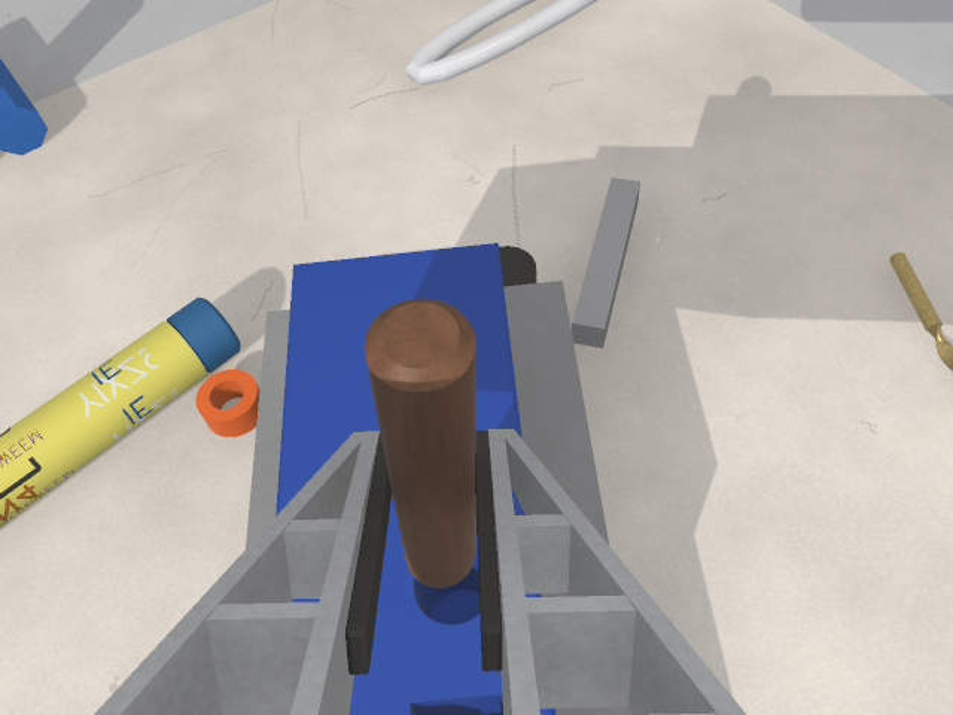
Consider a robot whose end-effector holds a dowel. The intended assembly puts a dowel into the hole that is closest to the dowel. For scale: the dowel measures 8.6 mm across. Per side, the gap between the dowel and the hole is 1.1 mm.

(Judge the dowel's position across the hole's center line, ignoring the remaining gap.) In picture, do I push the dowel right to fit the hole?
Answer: Yes
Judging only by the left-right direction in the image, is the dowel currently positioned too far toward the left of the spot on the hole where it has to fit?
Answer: Yes
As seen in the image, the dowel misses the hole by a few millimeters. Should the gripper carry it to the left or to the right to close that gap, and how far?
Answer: To the right, 0.7 mm
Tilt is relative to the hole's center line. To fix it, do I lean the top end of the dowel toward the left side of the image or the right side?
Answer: Left side
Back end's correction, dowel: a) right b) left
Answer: b
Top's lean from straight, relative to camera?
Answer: 4.0° toward the camera.
